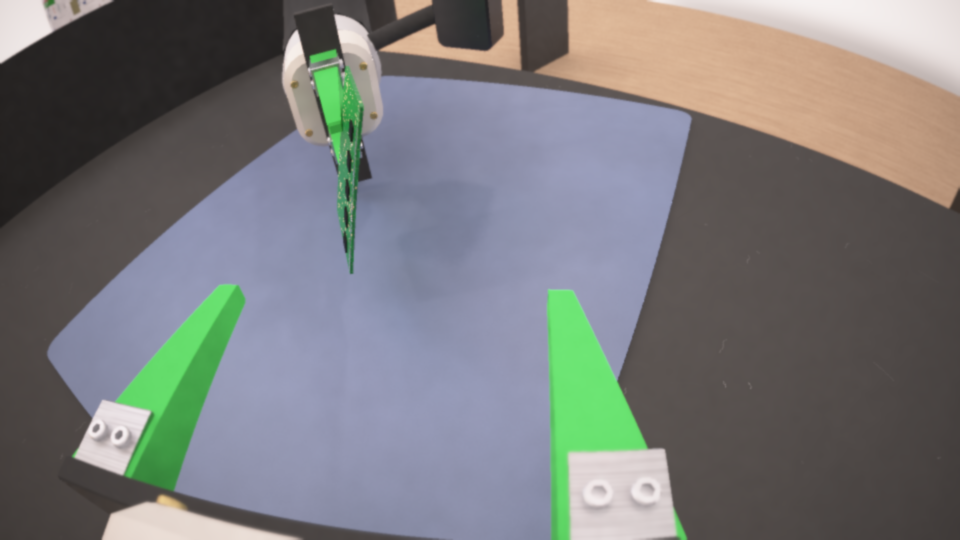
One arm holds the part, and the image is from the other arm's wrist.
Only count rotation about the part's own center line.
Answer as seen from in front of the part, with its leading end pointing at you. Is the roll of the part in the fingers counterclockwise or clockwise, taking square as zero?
Clockwise
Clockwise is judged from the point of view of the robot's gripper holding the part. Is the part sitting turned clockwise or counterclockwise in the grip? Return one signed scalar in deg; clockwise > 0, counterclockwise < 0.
-17
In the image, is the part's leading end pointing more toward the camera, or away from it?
Toward
